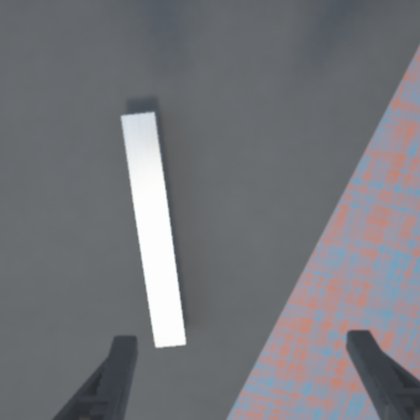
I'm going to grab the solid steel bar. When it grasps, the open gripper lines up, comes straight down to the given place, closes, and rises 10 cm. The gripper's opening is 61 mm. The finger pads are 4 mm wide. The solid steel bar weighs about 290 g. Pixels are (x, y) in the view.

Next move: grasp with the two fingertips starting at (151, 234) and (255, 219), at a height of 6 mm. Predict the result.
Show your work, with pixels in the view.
Way in: a finger hits the solid steel bar at (141, 247).
Answer: A finger hits the solid steel bar on the way in.
